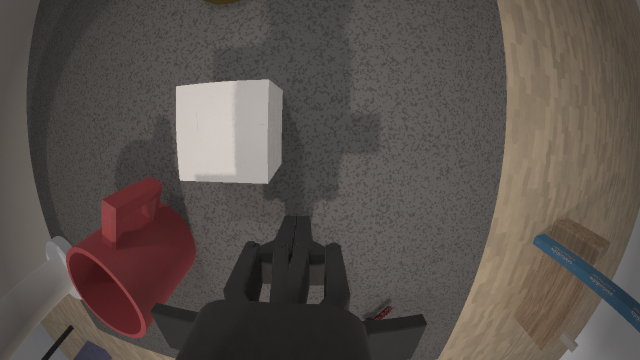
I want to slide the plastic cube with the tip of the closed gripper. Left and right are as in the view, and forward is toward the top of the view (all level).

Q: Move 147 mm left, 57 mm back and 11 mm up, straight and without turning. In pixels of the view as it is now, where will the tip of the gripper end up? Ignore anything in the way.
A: (139, 283)

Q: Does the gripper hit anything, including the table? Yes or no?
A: Yes

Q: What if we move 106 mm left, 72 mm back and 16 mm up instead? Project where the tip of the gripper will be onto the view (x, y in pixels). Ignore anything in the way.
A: (177, 307)

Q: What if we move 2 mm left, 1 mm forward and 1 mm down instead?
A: (294, 227)
